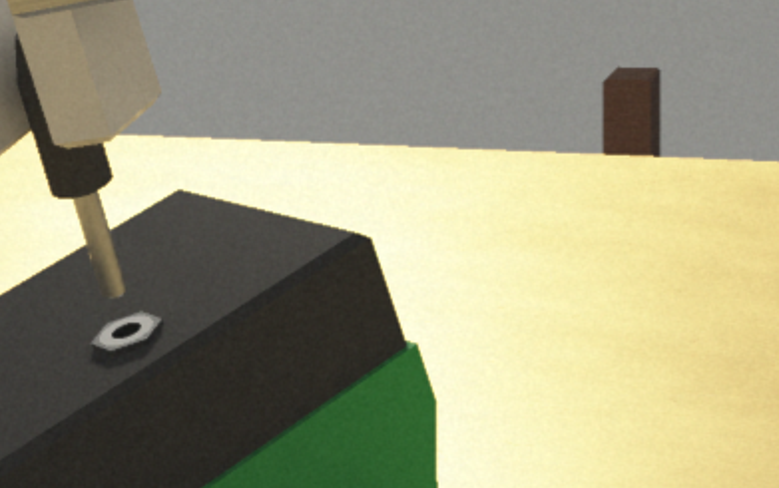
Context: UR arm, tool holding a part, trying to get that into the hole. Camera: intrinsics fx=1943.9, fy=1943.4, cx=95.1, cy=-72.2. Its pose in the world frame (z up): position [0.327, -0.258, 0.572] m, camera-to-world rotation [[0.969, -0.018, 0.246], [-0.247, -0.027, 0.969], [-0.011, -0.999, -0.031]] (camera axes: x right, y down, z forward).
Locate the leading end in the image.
(115, 294)
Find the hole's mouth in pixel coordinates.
(126, 330)
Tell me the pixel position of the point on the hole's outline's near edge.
(128, 337)
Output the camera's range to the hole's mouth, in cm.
29.2 cm
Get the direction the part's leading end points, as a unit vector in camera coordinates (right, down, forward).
[0.27, 0.93, 0.25]
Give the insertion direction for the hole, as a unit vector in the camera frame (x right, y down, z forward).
[0.32, 0.92, 0.22]
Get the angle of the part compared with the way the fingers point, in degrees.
5.2
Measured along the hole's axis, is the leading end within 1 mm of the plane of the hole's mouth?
no
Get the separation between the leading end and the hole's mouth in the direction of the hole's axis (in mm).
6.2
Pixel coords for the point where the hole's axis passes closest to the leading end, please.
(112, 294)
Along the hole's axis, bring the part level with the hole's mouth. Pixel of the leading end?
(129, 331)
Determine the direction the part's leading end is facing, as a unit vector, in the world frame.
[0.31, 0.15, -0.94]
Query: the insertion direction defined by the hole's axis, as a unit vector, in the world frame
[0.35, 0.11, -0.93]
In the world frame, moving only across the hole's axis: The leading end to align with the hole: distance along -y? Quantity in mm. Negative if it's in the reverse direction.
-0.5
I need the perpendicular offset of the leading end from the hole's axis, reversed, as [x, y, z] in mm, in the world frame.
[-0.3, 0.5, 0.0]
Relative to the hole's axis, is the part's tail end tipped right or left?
right
